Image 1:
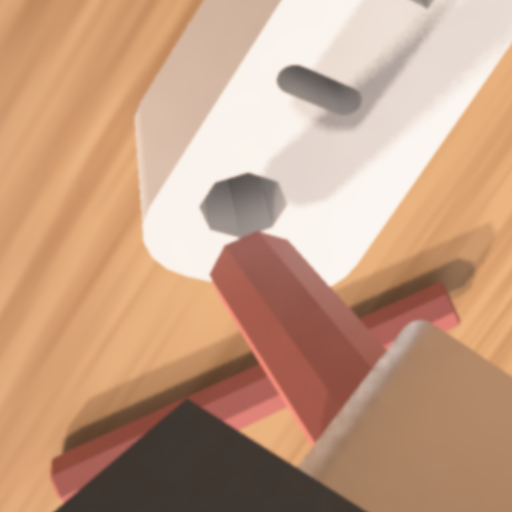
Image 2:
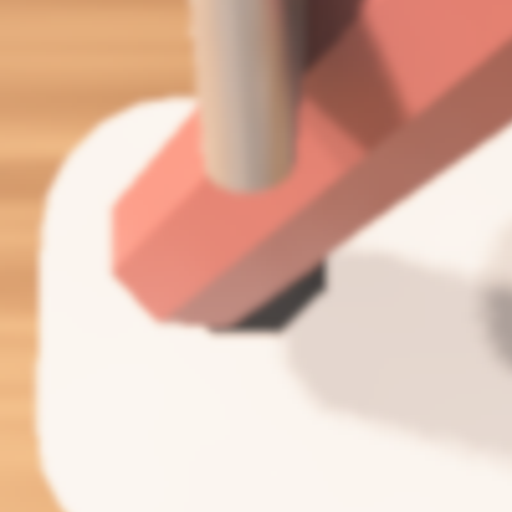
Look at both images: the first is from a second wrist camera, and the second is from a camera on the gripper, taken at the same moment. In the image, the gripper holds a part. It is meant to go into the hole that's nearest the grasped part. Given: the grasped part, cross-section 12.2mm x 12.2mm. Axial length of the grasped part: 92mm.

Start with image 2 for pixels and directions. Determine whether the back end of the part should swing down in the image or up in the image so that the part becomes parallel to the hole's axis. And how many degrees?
0.1° down
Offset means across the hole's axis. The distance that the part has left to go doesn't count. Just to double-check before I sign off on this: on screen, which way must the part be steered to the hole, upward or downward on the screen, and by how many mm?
Upward, 1 mm
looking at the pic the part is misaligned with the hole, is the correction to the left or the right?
to the right
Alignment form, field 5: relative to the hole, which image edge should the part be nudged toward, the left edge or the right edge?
Right edge
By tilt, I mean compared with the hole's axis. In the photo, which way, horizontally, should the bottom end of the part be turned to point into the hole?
Right
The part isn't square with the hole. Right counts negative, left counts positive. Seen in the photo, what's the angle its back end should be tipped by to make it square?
16.4°
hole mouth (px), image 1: (244, 205)
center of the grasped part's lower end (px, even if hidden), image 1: (254, 268)
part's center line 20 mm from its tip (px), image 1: (292, 319)
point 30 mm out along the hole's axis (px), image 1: (271, 322)
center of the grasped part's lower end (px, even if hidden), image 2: (191, 245)
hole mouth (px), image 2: (247, 256)
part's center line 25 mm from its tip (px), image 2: (262, 181)
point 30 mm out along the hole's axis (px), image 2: (210, 182)
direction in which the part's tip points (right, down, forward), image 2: [-0.28, 0.11, 0.95]
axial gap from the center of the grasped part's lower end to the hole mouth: 13 mm
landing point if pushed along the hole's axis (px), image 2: (208, 274)
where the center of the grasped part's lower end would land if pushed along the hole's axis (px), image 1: (243, 221)
